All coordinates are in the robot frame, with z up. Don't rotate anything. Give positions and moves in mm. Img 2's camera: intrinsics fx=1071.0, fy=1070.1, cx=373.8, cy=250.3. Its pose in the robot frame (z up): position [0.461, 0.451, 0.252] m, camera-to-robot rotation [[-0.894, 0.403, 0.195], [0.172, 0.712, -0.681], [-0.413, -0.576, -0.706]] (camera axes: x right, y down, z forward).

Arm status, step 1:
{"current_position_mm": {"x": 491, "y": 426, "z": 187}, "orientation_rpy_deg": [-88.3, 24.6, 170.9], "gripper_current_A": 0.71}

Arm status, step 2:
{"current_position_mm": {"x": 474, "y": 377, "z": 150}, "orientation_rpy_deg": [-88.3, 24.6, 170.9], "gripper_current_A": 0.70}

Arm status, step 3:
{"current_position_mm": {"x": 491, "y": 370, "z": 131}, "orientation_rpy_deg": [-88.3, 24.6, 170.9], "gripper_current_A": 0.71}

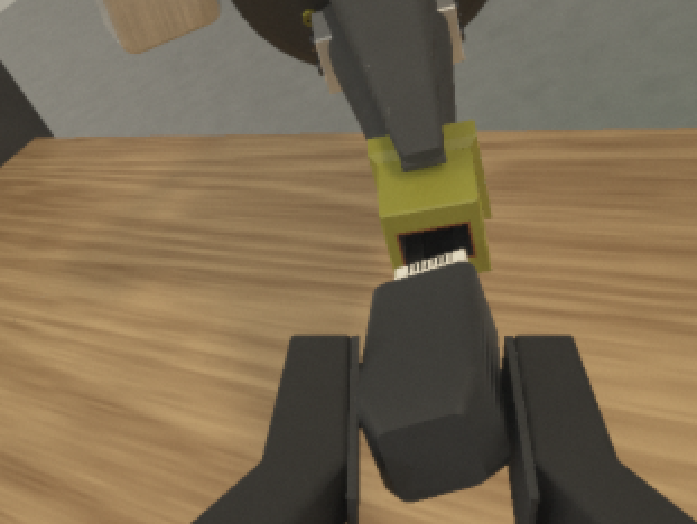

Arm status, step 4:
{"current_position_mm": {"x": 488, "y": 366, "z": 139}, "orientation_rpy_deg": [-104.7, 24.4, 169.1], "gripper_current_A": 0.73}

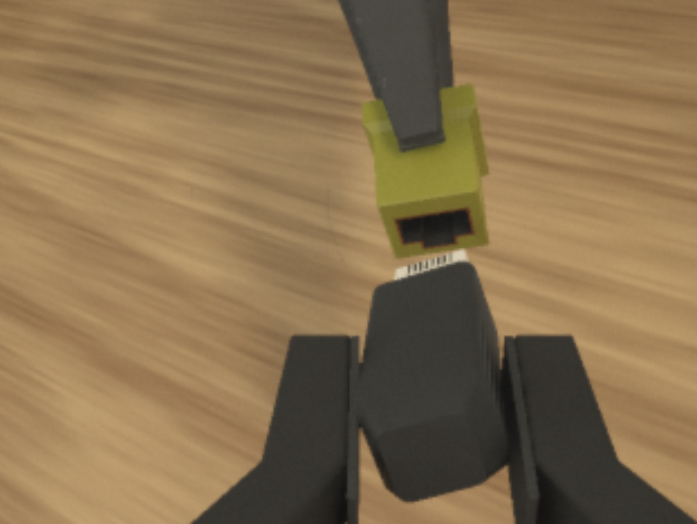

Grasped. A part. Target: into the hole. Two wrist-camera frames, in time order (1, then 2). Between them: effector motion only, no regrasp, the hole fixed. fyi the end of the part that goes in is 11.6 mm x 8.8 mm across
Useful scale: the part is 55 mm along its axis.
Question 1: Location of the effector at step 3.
{"x": 491, "y": 370, "z": 131}
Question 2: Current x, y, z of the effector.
{"x": 488, "y": 366, "z": 139}
